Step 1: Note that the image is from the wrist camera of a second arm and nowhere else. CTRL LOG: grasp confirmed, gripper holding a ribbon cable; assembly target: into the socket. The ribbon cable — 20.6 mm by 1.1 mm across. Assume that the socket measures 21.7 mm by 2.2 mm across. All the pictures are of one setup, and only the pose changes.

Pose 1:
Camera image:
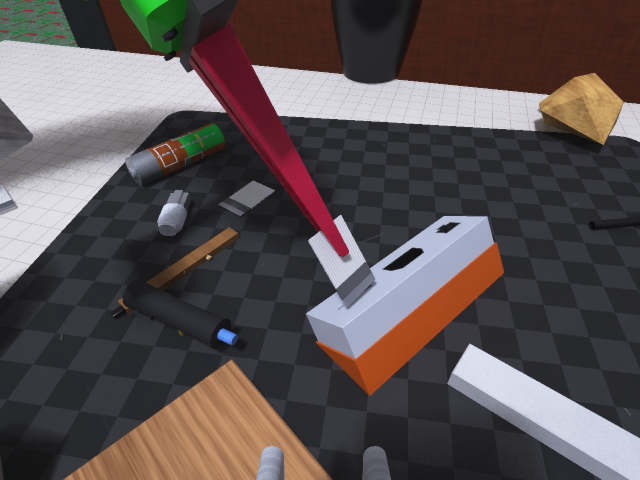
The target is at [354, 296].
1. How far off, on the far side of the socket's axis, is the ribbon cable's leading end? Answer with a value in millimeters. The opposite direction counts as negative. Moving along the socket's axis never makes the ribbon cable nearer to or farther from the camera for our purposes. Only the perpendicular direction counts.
-5
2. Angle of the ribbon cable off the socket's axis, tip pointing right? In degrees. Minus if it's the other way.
+7
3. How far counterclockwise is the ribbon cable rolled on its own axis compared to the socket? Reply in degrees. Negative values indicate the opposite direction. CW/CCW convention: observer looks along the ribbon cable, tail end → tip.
+5
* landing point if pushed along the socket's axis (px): [363, 298]
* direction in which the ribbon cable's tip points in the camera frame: [0.47, 0.83, 0.29]

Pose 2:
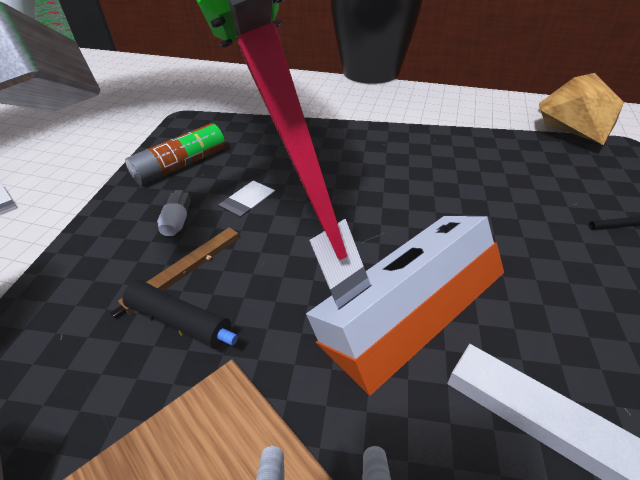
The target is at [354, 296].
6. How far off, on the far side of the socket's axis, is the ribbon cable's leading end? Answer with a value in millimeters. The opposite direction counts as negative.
0
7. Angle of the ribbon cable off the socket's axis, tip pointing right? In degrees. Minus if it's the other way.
0
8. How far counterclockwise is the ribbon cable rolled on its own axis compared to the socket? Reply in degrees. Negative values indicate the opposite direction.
0
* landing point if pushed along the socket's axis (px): [354, 296]
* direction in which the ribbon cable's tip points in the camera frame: [0.36, 0.88, 0.31]

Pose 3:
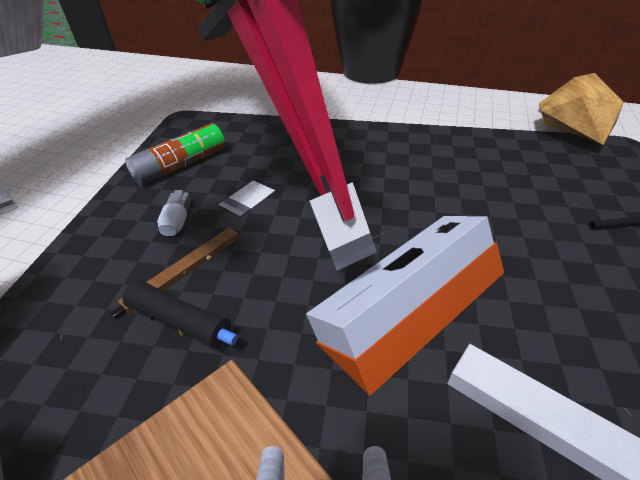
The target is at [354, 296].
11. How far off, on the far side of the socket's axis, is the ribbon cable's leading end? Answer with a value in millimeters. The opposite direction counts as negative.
+4
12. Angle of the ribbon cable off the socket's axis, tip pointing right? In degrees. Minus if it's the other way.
-1
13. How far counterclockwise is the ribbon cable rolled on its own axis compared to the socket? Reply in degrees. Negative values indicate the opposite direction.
-21
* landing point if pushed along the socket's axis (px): [366, 287]
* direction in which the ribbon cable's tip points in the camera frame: [0.35, 0.88, 0.32]

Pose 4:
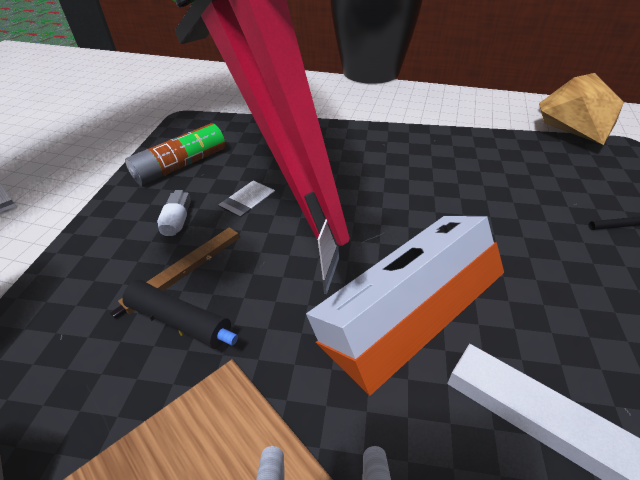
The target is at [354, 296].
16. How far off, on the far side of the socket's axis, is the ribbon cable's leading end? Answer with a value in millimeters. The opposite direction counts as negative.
-4
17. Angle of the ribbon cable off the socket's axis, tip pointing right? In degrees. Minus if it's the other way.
-11
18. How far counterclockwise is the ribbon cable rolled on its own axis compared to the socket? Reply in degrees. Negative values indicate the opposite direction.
+31
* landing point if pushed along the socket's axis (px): [343, 304]
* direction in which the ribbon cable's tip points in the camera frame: [0.07, 0.66, 0.75]

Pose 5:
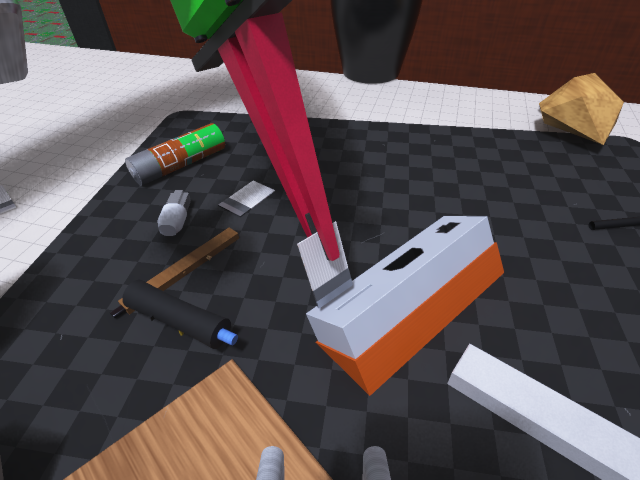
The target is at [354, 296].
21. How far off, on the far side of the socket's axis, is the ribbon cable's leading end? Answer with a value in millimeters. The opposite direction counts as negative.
+1
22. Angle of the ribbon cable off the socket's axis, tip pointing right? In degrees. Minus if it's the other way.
-5
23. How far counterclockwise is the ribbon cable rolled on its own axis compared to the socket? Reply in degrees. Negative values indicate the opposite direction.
-2
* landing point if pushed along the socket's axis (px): [338, 301]
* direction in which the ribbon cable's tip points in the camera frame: [0.24, 0.83, 0.50]

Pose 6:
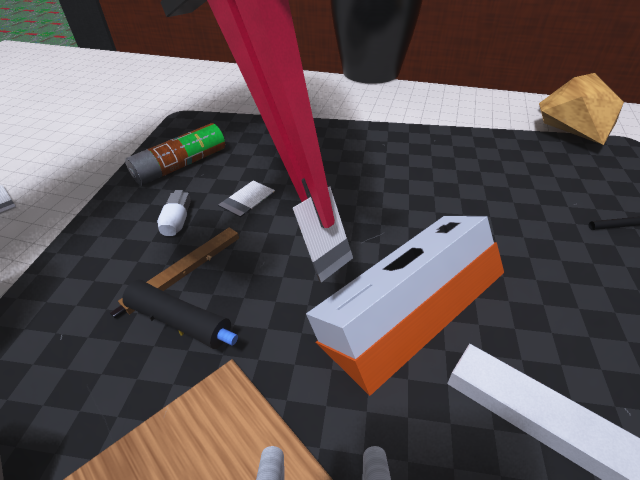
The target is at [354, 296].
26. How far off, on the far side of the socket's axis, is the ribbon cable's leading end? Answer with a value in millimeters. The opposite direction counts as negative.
-6
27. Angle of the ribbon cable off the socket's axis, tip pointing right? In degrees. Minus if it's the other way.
-3
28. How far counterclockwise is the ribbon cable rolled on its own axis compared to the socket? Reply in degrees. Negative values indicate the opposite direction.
+6
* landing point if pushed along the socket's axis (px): [350, 304]
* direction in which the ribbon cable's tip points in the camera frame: [0.30, 0.87, 0.40]

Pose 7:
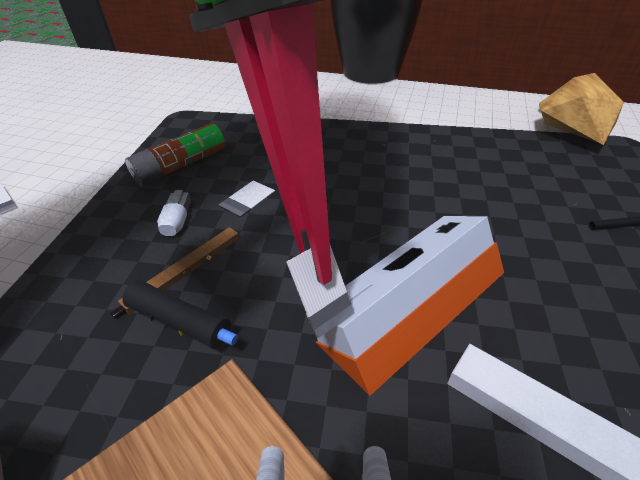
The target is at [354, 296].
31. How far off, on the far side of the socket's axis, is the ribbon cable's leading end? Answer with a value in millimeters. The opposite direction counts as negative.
-20
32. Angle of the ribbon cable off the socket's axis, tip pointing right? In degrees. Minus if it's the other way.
-2
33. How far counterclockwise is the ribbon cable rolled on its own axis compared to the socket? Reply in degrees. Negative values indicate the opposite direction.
+2
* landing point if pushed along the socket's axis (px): [336, 327]
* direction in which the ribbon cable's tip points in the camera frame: [0.32, 0.90, 0.29]

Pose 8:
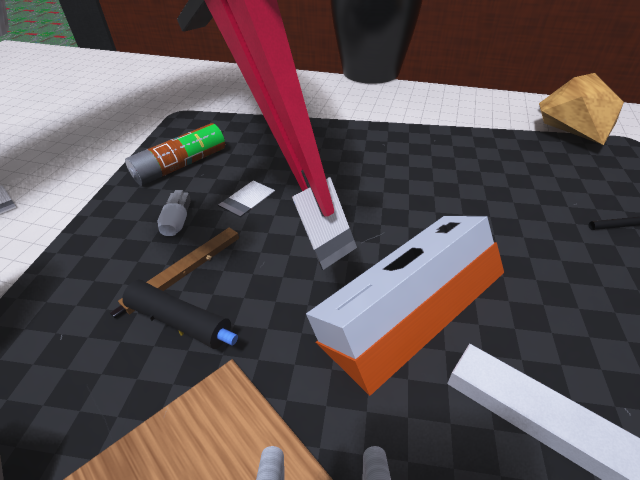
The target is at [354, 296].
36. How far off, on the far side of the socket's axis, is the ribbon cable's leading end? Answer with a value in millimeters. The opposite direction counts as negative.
0
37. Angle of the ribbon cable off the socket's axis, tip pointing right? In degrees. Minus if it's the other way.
0
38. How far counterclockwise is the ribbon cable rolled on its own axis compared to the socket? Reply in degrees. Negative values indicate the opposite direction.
0
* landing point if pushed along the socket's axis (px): [354, 296]
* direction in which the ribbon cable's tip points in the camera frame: [0.36, 0.88, 0.32]
